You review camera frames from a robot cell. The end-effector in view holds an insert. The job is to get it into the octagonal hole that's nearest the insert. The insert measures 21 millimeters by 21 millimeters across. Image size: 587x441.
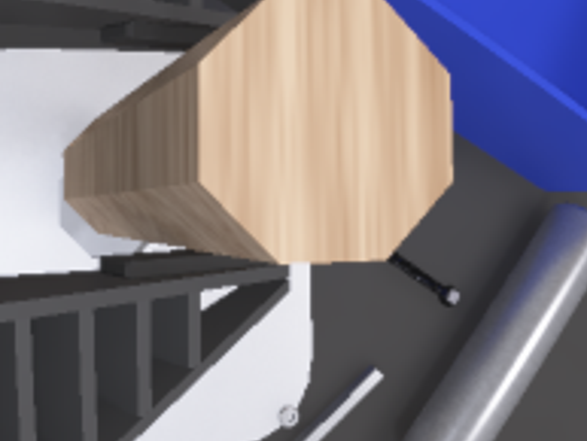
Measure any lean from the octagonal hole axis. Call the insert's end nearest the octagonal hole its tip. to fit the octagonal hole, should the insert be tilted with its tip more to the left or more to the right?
left
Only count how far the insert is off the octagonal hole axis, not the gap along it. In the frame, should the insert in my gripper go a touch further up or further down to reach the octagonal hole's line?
down
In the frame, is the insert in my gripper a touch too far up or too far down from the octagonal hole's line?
up
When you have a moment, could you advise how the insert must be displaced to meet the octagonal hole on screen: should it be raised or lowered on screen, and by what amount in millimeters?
Lowered, 5 mm
